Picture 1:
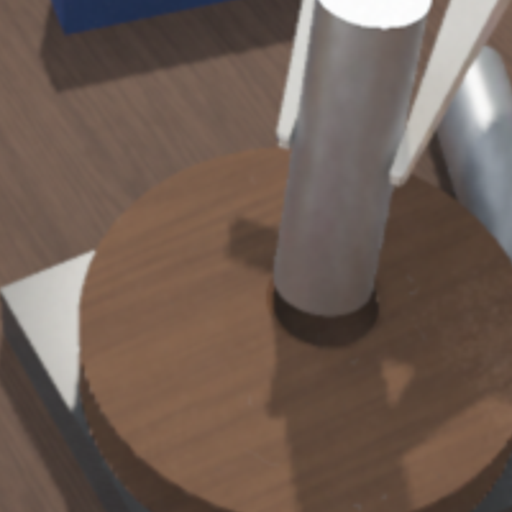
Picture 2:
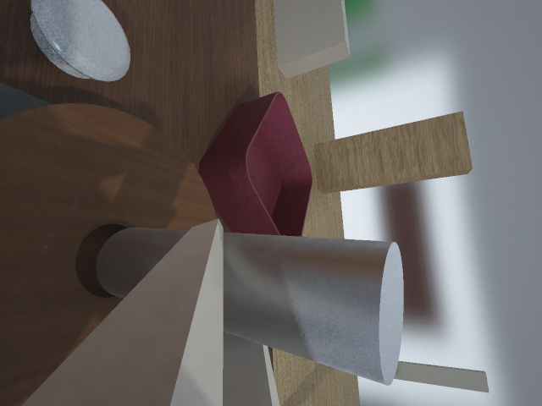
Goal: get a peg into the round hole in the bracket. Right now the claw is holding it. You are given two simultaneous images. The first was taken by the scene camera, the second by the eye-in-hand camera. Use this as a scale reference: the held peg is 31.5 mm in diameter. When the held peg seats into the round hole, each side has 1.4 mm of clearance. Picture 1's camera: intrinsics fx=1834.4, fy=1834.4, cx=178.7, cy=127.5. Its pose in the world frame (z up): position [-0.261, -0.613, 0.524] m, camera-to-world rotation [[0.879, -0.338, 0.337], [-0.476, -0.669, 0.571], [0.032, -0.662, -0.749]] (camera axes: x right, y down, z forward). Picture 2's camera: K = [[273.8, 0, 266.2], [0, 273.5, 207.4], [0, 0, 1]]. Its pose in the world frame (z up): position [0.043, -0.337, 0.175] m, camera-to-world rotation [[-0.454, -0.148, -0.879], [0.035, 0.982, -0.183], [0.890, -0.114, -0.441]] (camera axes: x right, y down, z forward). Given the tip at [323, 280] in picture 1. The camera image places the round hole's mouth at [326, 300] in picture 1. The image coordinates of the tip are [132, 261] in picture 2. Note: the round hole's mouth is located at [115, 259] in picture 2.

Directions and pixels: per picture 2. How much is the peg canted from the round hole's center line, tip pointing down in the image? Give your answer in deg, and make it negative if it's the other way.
-7

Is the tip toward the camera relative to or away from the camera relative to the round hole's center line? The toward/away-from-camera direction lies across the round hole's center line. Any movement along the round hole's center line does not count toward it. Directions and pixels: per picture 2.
away

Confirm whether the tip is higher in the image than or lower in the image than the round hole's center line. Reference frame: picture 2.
lower

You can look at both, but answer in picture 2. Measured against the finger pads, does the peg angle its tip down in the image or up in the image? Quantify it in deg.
up, 2°

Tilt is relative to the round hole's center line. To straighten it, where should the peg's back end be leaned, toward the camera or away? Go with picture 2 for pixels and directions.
It should be leaned away from the camera.

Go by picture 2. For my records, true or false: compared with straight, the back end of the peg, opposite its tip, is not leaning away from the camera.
True
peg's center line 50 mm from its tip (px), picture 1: [344, 158]
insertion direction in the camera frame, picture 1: [-0.03, 0.66, 0.75]
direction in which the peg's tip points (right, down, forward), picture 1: [-0.08, 0.77, 0.63]
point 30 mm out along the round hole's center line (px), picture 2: [161, 257]
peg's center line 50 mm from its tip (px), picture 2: [210, 275]
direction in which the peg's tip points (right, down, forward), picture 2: [-0.83, 0.01, 0.56]
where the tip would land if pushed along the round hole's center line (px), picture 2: [118, 262]
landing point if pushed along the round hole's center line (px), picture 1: [320, 299]

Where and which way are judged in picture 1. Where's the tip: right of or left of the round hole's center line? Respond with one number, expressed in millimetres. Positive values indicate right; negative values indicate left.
-1.9

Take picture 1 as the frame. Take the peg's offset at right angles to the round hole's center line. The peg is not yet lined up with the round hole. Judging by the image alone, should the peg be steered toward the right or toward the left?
Toward the right
